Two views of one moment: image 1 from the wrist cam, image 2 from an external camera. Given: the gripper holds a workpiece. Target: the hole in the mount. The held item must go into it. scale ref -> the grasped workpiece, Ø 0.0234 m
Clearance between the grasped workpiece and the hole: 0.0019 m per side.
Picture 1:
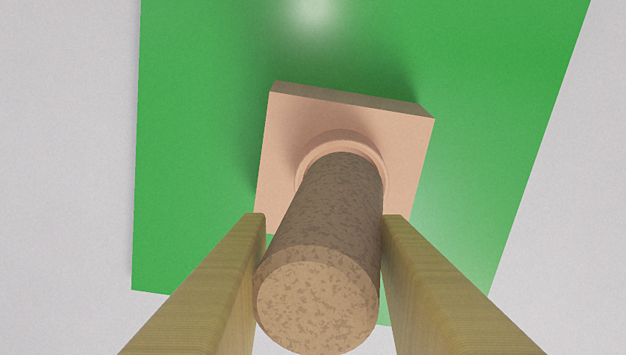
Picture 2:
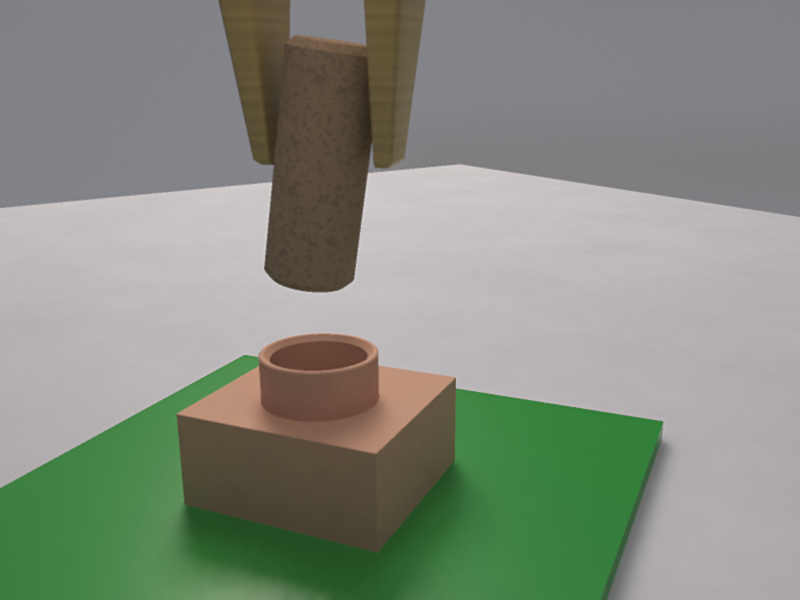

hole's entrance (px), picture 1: (341, 185)
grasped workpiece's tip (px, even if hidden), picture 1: (343, 188)
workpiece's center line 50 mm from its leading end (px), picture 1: (319, 279)
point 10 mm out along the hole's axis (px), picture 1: (343, 196)
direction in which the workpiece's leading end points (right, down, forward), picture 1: [0.16, -0.34, 0.93]
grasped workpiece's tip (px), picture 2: (308, 279)
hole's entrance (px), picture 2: (318, 351)
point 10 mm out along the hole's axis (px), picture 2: (317, 316)
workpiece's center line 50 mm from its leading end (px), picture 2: (330, 83)
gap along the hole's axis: 22.5 mm
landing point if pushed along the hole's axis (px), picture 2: (311, 361)
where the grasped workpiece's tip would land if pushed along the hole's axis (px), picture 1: (339, 163)
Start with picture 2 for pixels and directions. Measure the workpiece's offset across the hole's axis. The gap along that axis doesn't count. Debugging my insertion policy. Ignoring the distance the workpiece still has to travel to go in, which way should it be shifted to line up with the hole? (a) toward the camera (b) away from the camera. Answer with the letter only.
b
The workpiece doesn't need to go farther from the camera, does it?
Yes, it does.
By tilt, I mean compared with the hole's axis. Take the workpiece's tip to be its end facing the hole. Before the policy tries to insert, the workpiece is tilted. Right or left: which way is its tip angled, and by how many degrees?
Left, 8 degrees
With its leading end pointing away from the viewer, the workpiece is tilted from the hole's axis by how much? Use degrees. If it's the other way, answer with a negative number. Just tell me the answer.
4
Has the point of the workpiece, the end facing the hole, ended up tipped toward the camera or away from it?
Away from it
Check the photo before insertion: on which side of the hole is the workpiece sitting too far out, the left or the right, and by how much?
The left, 2.0 mm
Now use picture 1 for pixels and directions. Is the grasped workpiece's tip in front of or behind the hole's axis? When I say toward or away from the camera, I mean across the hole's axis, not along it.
in front
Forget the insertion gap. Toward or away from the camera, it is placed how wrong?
Too much toward the camera
